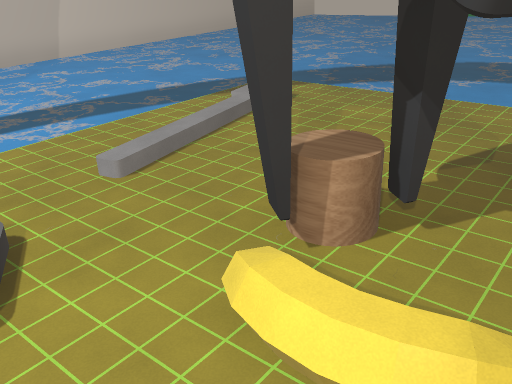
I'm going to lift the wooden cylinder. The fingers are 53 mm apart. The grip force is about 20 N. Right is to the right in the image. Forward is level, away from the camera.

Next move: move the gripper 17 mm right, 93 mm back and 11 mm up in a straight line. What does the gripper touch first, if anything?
The banana
